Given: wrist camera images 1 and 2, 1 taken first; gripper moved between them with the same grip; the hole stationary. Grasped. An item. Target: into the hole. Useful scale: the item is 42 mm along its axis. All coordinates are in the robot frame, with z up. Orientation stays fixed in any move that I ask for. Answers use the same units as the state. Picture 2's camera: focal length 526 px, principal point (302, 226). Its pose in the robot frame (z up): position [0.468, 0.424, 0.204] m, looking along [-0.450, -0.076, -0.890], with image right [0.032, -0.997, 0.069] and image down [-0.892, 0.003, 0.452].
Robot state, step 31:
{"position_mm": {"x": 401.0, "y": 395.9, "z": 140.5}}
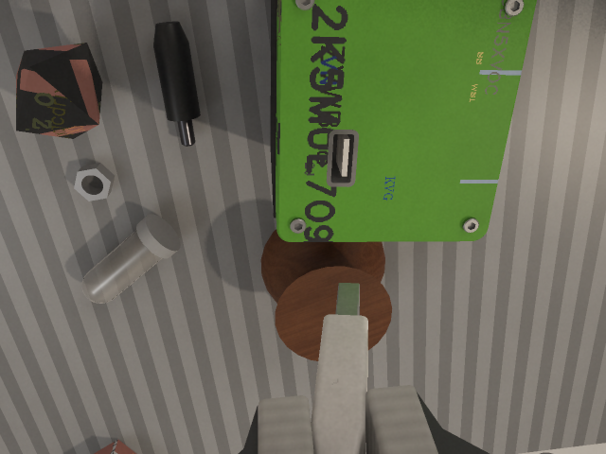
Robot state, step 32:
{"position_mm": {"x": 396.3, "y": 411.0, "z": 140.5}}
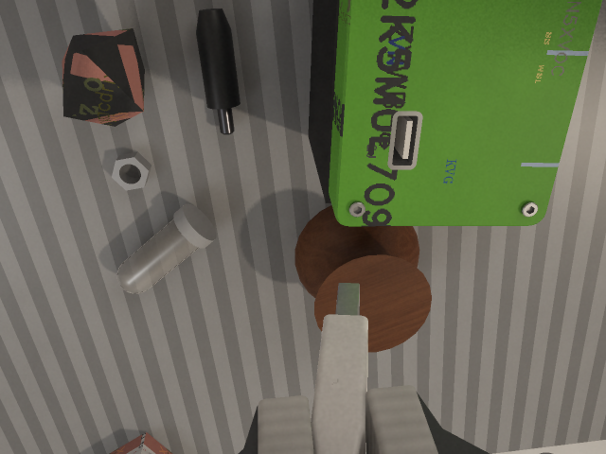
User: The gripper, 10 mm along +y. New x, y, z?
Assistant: {"x": 396.3, "y": 421.0, "z": 140.5}
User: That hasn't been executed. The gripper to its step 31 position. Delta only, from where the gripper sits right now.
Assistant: {"x": 4.7, "y": -15.1, "z": 0.0}
